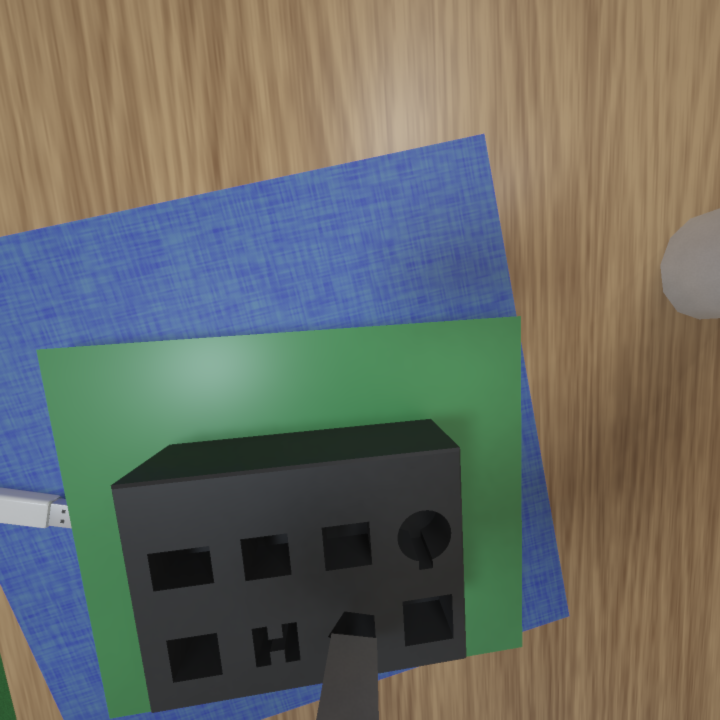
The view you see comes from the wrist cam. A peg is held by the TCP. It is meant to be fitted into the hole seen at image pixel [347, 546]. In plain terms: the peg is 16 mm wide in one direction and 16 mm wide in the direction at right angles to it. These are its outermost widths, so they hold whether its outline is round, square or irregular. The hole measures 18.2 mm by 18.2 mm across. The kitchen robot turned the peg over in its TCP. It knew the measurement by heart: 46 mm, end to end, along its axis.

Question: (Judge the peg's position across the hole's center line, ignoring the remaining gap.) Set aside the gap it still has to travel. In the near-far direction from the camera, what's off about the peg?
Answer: It's too far from the camera.

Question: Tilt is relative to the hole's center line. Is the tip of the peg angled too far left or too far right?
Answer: Too far right

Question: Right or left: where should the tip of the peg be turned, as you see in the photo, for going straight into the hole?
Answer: left

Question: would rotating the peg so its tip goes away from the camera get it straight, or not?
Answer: no

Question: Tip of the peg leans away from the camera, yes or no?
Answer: Yes

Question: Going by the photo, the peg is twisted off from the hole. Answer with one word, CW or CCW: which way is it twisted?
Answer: CW
